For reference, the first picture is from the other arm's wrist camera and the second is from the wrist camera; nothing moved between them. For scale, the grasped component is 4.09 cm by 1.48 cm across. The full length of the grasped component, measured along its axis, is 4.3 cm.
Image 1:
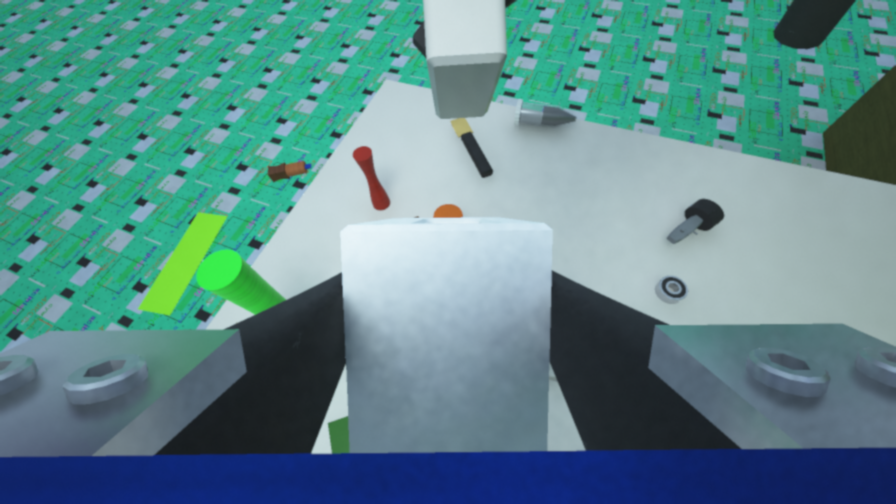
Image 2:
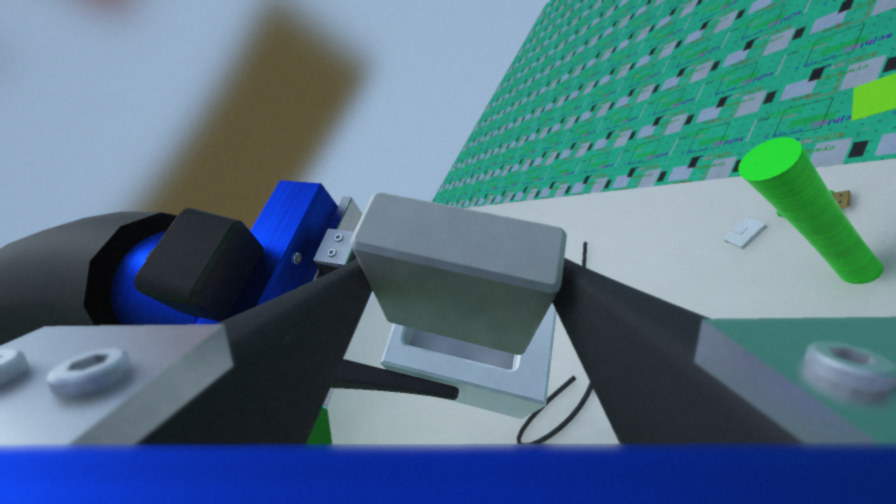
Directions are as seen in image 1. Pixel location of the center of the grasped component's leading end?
x=463, y=97
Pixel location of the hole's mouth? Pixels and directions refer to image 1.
x=454, y=220
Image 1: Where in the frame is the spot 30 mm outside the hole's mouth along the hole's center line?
x=453, y=91
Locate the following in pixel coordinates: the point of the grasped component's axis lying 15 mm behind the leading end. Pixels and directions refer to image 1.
x=460, y=29
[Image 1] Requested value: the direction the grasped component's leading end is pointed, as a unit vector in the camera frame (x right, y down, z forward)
[0.05, 0.99, 0.11]
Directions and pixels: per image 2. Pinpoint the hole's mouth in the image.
x=461, y=335
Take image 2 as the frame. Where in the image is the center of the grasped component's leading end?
x=458, y=315
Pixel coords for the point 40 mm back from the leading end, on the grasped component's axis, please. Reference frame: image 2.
x=458, y=242
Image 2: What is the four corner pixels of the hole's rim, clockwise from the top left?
x=413, y=303, x=522, y=327, x=515, y=370, x=401, y=342
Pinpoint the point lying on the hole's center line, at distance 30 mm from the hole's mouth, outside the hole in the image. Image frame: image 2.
x=461, y=306
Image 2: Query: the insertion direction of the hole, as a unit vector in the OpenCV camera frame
[0.04, 0.48, 0.88]
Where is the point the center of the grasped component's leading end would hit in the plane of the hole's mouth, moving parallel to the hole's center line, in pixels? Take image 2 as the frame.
x=459, y=341
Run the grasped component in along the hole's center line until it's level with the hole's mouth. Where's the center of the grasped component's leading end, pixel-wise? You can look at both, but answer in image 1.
x=464, y=220
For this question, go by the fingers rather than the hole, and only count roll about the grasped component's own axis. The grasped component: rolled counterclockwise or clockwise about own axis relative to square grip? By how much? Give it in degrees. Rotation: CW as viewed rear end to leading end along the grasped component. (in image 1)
clockwise, 15 degrees
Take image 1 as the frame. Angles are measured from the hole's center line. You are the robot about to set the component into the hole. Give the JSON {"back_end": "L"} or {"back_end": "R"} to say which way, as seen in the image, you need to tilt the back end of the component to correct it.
{"back_end": "R"}
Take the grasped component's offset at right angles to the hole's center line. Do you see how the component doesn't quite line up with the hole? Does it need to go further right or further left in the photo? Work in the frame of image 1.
It needs to go further left.
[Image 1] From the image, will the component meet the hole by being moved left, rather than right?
Yes
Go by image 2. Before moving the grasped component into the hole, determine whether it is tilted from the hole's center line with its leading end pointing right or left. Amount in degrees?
left, 1 degree
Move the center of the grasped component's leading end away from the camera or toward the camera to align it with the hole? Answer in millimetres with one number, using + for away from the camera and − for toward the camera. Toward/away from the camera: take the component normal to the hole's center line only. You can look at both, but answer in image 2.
2
